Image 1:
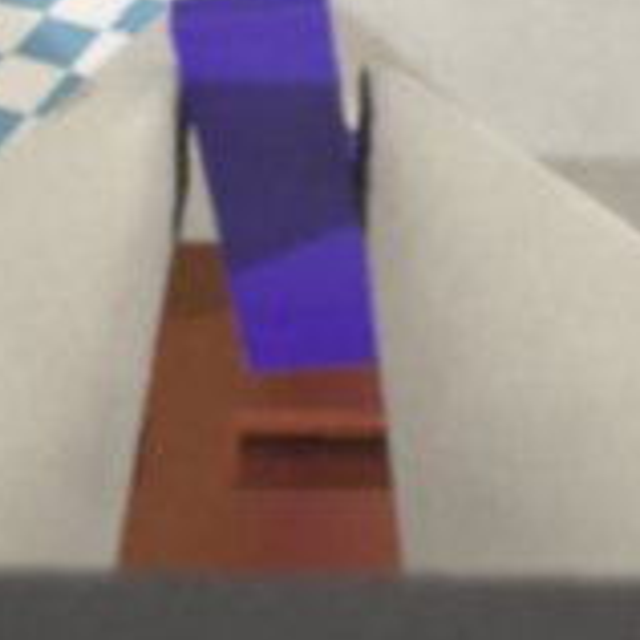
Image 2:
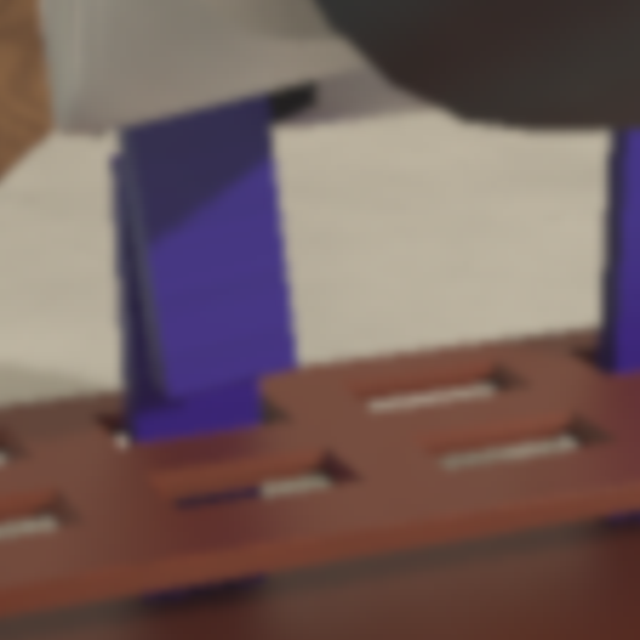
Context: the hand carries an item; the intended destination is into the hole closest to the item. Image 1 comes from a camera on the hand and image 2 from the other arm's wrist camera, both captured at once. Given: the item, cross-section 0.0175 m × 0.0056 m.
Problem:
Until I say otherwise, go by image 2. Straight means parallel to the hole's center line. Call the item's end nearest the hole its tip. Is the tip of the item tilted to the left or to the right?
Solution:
The tip is tilted to the right.
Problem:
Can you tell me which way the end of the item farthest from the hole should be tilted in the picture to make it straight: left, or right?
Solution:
Right
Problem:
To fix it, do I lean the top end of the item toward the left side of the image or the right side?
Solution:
Right side
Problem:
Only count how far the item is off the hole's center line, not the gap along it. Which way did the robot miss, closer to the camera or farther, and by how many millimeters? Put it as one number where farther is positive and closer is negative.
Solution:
+8 mm
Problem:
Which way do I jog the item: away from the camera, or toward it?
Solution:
toward
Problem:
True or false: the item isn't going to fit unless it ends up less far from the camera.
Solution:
True
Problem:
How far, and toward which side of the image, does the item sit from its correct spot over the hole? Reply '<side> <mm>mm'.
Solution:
left 3mm
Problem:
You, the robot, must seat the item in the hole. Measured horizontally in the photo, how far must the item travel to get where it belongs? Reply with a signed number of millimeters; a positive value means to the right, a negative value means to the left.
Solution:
+3 mm
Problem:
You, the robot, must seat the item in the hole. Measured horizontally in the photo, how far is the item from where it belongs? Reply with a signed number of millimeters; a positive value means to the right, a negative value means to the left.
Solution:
-3 mm
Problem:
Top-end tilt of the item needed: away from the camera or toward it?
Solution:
The top end needs tilting 2° away from the camera.
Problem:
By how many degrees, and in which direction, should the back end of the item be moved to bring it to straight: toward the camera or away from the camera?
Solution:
2°, away from the camera
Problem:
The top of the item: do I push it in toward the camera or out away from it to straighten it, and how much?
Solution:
Out away from the camera, 2 degrees
